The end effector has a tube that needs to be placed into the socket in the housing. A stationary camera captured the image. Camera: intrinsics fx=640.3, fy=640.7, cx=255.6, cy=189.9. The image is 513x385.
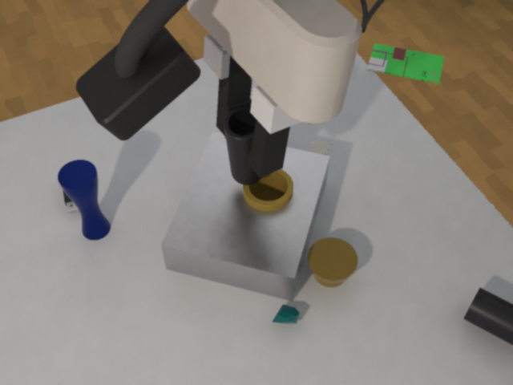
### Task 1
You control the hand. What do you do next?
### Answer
Tilt the tube's top 13° away from the viewer, pivoting on its bottom. Shift the tube 16 mm to the right and 8 mm toward the viewer. Then slide it straight in.
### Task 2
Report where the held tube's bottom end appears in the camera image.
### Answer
(247, 169)
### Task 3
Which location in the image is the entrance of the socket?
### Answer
(268, 185)
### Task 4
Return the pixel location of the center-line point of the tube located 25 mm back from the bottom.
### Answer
(246, 154)
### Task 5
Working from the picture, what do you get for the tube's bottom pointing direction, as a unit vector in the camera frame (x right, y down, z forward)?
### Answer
[0.03, 0.42, 0.90]
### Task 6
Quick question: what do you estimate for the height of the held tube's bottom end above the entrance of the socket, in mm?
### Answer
9
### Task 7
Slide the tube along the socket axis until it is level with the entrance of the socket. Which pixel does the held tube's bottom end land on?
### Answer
(247, 177)
